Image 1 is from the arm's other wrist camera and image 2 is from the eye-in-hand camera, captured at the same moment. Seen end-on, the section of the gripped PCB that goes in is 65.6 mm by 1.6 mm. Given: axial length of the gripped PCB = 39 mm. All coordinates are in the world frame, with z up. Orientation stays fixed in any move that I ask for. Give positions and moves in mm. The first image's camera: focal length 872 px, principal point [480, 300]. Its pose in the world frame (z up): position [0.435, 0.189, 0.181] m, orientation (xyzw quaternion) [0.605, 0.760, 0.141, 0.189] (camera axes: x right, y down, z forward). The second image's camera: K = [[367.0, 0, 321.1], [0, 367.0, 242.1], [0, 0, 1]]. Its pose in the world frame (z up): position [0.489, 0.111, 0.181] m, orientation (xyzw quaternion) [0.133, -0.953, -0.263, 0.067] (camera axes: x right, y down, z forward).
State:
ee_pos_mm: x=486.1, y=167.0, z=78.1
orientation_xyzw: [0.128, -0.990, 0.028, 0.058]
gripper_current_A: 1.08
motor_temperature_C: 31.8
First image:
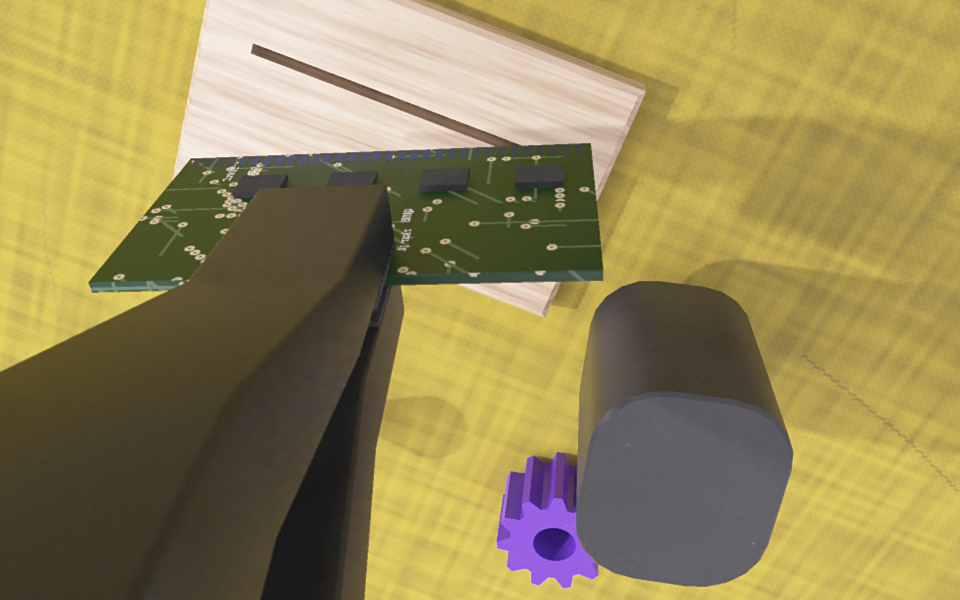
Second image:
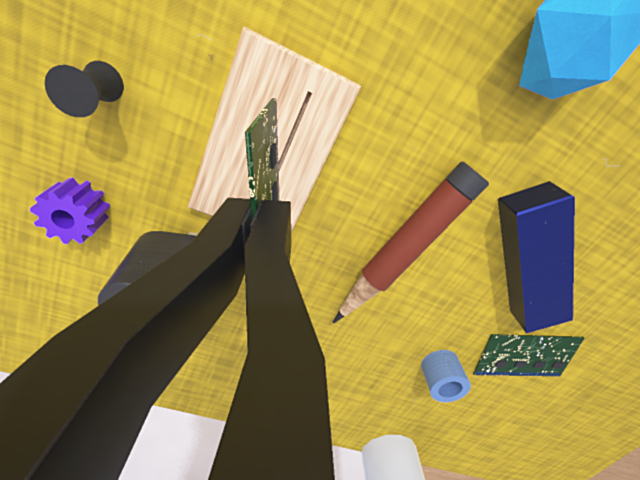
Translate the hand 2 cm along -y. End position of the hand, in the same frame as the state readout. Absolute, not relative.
x=486.1, y=147.0, z=78.1
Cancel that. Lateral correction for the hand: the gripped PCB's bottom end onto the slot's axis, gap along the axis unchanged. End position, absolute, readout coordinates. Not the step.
x=485.9, y=166.8, z=78.1
